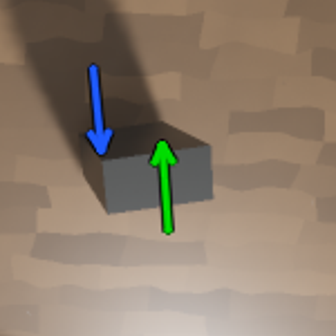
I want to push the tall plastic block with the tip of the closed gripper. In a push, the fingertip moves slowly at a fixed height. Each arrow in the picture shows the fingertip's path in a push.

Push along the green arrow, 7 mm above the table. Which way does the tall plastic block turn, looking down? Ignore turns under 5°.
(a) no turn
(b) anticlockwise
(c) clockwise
b
